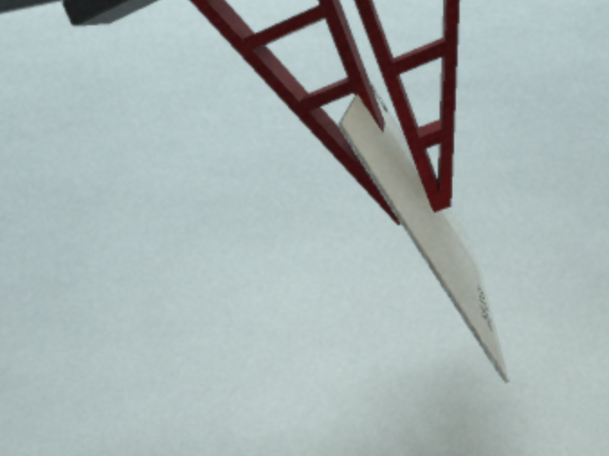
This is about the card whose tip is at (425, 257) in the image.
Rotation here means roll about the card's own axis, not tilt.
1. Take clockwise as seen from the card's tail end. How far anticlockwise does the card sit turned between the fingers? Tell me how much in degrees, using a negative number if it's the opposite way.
-11.7
